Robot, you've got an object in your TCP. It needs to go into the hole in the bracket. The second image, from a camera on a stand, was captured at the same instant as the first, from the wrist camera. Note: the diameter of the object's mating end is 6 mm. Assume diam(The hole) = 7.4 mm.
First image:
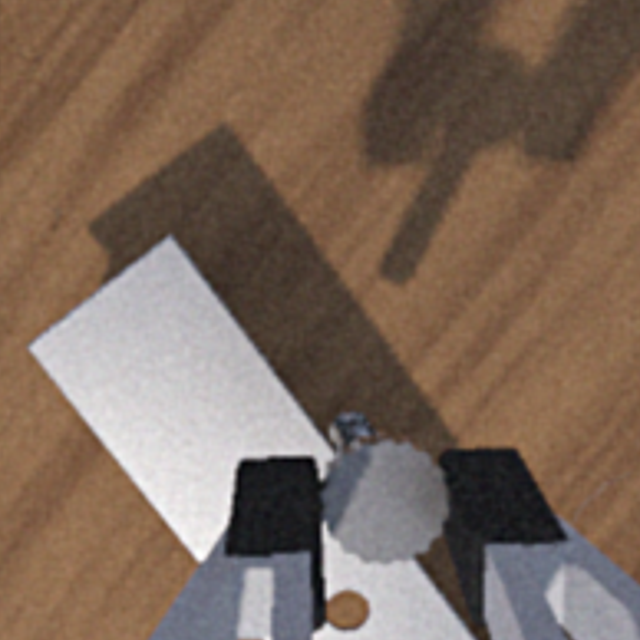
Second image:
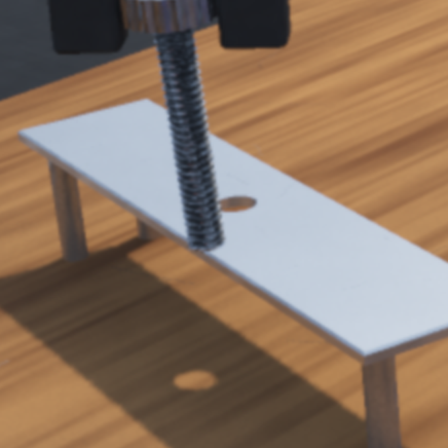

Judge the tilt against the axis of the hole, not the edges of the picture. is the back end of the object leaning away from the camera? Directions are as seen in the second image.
no

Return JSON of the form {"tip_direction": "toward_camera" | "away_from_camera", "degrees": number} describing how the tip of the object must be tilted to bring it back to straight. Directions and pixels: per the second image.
{"tip_direction": "toward_camera", "degrees": 2.7}

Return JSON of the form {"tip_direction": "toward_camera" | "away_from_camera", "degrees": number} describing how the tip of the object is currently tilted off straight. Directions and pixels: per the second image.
{"tip_direction": "away_from_camera", "degrees": 2.7}

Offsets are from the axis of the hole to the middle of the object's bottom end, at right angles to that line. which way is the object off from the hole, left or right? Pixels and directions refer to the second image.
left

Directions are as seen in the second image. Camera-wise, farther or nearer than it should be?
Nearer

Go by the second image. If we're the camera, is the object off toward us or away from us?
toward us

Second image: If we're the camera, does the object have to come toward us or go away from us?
away from us

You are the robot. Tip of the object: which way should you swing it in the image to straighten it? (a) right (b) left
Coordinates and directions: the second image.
b
